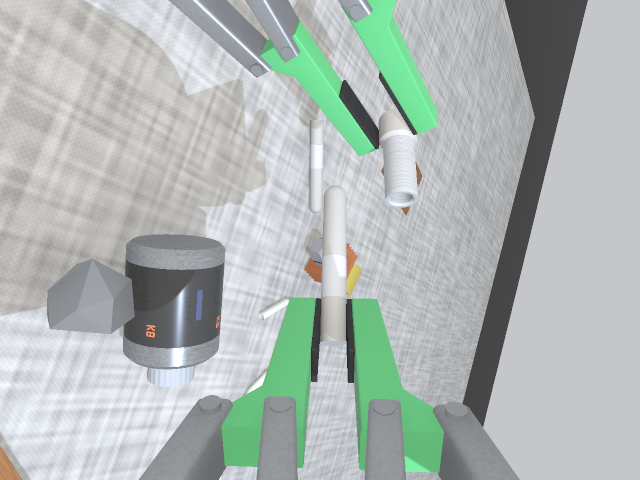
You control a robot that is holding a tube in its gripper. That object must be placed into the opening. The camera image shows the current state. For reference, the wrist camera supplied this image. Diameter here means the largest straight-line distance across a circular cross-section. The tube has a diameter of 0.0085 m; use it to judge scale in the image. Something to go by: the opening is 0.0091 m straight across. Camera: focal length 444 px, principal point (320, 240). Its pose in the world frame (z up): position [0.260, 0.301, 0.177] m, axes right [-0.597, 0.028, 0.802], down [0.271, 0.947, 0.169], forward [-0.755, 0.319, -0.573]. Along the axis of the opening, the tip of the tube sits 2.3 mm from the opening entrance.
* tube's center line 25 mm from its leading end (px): (334, 247)
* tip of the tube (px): (335, 187)
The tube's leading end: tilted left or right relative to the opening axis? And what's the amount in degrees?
0°
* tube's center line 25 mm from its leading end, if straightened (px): (334, 247)
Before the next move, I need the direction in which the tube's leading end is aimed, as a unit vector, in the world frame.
[-0.58, -0.73, -0.37]
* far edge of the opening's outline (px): (400, 205)
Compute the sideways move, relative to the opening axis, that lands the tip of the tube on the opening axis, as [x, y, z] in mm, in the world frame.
[-23.1, 9.8, 16.7]
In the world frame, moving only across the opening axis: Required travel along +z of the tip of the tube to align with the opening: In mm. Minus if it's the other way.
17
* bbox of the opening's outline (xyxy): [390, 194, 412, 205]
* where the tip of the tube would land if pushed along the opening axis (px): (335, 182)
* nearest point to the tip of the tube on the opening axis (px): (401, 204)
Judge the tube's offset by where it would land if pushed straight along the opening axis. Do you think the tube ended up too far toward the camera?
Yes
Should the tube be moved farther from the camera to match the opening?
Yes
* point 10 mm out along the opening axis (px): (402, 221)
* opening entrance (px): (401, 199)
